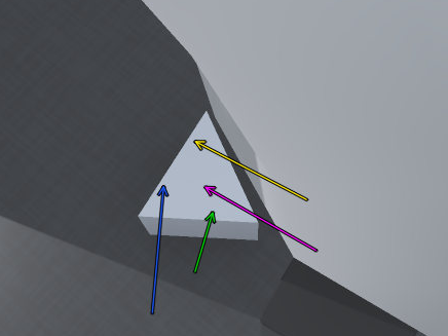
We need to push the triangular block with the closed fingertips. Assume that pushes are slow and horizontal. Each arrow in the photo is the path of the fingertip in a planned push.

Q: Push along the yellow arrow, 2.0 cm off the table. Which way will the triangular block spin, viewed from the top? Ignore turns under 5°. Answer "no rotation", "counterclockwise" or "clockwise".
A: counterclockwise
